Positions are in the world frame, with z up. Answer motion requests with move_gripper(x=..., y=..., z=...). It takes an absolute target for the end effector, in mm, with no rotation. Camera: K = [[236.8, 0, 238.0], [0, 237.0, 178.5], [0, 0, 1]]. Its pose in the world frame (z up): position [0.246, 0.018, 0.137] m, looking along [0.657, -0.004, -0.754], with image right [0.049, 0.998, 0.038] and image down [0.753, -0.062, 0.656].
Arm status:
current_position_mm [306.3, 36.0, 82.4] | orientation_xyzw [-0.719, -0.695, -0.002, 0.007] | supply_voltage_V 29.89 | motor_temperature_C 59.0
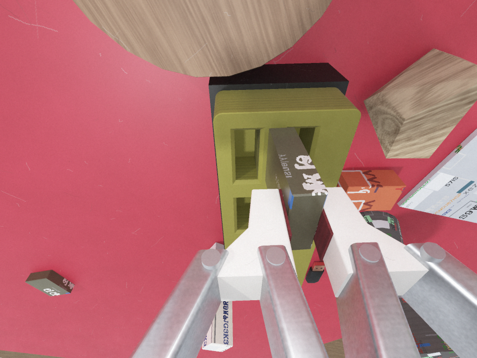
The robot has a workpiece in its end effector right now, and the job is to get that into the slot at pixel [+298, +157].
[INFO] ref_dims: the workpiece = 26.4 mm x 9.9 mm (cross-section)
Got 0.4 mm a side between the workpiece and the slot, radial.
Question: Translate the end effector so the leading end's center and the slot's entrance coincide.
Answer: move_gripper(x=309.7, y=45.5, z=80.1)
